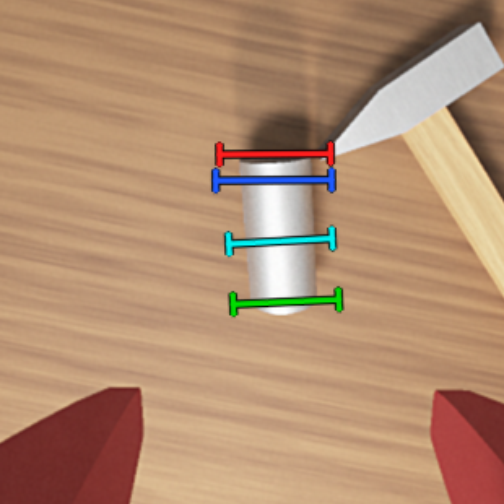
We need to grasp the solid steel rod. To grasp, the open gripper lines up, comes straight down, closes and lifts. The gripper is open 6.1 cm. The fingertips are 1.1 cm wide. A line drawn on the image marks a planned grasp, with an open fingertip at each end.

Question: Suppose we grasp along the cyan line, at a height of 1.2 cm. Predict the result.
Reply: It's held firmly, and lifts cleanly.
